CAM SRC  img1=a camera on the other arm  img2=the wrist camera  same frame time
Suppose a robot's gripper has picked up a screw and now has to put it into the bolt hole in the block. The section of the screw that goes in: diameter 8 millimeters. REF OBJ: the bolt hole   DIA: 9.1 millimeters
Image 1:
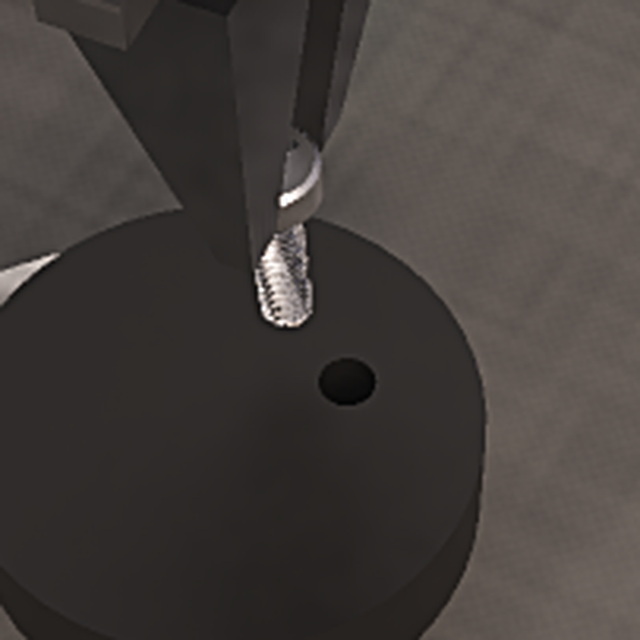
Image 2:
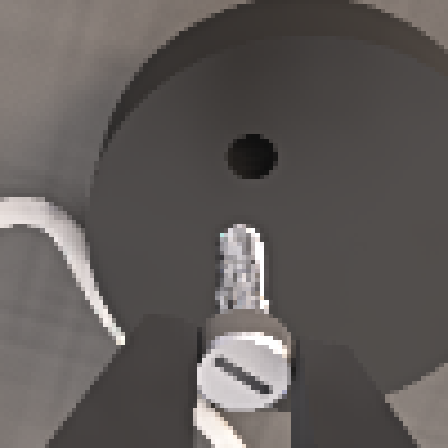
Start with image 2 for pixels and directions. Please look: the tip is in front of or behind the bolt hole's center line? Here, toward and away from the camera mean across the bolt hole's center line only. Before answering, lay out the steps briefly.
Image 2: tip at (239, 244), bolt hole at (252, 157)
Image 1: tip at (287, 307), bolt hole at (347, 381)
Let g be the gap along the axis, d the offset away from image 2's camera, and s the offset to the right in image 2
s ≈ -2.2 mm
In image 2 it looks 14.8 mm out along the axis: 0.45 g + 0.89 d + 0.01 s = 14.8
In image 1 it looks -8.9 mm across the axis (right is positive): -0.98 d - 0.21 s = -8.9
Solving: g = 14.0 mm, d = 9.6 mm
Answer: behind

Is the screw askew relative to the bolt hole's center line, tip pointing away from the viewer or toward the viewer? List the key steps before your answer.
Tip at (239, 244)
30 mm back along its center line: (242, 358)
If it were straight, that would be at (239, 350)
The difference has a component of 8.3 px away from the viewer
At about 5.36 px/mm, that's 8.3 / 5.36 = 1.5 mm
Its tail end leans asin(1.5 / 30) = 3° that way, so its tip points toward the viewer
Answer: toward

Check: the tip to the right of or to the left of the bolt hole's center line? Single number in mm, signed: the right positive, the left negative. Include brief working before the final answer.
Tip at (239, 244), bolt hole at (252, 157)
Gap along the axis ≈ 14.0 mm
Pushed straight in, it lands at (239, 204)
Its miss has a component of 12.4 px to the left
Scale that way ≈ 5.53 px/mm
Offset = 12.4 / 5.53 = 2.2 mm
Answer: -2.2
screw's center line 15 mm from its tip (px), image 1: (278, 246)
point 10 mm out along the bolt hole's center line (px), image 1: (346, 344)
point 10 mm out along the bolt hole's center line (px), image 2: (252, 183)
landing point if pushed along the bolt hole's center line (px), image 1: (290, 360)

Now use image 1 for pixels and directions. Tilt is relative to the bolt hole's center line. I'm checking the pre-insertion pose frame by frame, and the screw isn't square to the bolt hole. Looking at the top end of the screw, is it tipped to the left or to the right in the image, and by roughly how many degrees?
To the left, about 3°

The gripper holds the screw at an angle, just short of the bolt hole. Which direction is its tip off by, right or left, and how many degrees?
Right, 3 degrees
